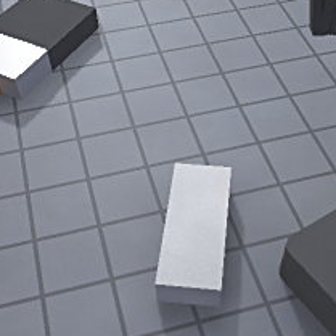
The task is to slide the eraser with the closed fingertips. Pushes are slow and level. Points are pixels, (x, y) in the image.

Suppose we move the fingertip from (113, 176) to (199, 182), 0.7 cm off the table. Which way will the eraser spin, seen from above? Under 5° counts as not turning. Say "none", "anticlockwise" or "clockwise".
clockwise
